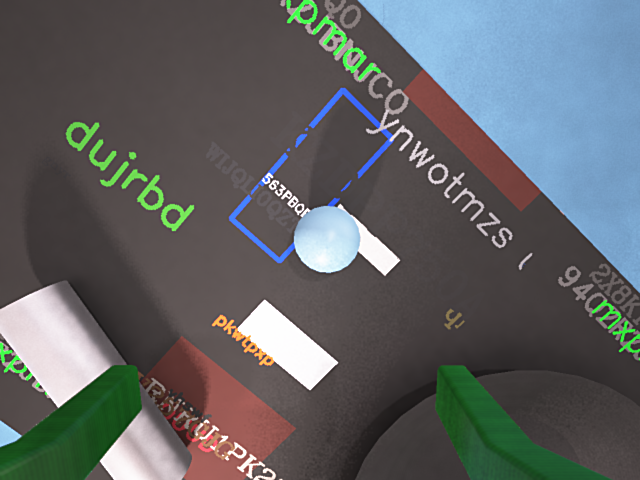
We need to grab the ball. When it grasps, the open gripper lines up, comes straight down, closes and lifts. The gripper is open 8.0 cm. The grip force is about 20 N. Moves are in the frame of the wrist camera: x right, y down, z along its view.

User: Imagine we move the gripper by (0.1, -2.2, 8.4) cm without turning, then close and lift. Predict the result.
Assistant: A finger catches its edge, and pushes it aside.

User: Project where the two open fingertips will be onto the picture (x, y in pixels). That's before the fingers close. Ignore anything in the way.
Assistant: (230, 273) and (379, 272)

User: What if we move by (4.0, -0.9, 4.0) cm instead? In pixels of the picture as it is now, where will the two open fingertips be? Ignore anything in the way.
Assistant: (297, 318) and (500, 318)

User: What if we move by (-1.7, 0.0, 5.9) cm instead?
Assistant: (176, 328) and (351, 328)

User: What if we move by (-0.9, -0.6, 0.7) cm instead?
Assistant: (123, 358) and (397, 358)
